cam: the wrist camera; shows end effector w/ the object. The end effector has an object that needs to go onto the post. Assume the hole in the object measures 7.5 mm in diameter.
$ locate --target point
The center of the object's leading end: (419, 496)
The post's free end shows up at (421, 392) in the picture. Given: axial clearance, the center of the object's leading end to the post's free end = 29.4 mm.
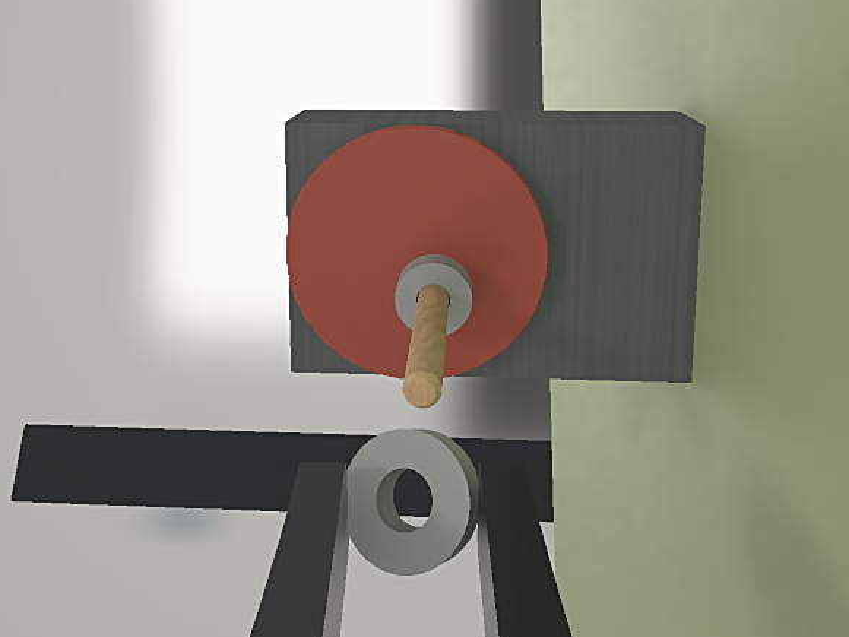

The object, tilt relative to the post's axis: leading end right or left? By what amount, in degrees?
Right, 16 deg
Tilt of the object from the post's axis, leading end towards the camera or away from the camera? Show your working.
Leading end at (419, 496)
10 mm back along its center line: (396, 502)
If it were straight, that would be at (414, 544)
The difference has a component of 32.1 px towards the camera
At about 7.36 px/mm, that's 32.1 / 7.36 = 4.4 mm
Its back end leans asin(4.4 / 10) = 26° that way, so its leading end points away from the camera
Answer: Away
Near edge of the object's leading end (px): (435, 431)
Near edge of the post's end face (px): (423, 379)
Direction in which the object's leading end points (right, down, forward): [0.29, 0.32, 0.90]
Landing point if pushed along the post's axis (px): (430, 393)
